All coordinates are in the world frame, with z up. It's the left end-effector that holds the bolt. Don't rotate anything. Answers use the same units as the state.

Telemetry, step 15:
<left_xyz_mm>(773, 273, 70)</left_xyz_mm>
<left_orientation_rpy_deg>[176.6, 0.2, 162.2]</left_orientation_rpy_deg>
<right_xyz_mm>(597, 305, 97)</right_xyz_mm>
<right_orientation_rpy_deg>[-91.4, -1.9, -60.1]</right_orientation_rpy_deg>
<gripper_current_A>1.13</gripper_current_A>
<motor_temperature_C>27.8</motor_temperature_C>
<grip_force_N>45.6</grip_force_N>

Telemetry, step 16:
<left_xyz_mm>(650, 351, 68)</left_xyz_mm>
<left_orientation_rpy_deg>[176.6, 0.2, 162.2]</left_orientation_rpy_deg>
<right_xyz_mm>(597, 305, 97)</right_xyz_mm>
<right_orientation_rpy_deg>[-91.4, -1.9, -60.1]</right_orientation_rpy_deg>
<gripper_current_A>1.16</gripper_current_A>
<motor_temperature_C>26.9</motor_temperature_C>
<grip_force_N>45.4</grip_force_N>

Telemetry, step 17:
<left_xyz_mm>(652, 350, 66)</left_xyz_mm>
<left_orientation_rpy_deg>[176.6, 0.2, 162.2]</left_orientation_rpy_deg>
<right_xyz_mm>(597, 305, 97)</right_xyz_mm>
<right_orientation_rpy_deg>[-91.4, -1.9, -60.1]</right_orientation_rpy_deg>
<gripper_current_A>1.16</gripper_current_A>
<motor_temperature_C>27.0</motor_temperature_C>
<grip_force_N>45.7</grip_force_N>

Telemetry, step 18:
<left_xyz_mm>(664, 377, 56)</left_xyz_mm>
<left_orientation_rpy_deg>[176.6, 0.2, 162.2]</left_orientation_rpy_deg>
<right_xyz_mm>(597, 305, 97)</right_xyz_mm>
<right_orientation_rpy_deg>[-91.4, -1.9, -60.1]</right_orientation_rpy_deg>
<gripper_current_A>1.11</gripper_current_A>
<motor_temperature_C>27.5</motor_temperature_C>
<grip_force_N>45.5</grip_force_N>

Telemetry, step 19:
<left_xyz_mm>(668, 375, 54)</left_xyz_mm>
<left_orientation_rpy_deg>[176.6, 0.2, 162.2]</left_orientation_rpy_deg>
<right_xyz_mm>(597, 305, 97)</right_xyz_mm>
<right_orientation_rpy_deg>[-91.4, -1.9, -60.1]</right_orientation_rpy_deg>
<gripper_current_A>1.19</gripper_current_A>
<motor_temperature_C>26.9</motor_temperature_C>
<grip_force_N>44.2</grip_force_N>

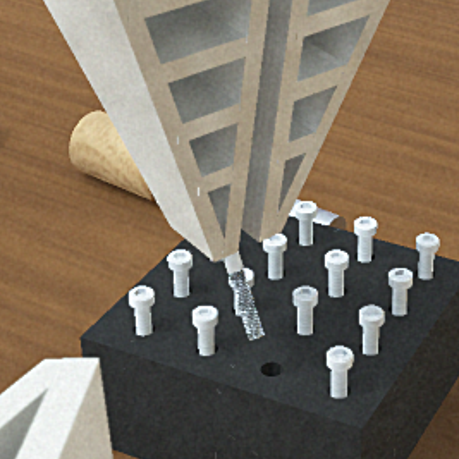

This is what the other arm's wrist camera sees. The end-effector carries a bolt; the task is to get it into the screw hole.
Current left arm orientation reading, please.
[176.6, 0.2, 162.2]
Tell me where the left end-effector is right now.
(668, 375, 54)
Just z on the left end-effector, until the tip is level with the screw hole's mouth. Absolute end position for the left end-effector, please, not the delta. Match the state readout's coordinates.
(668, 375, 45)
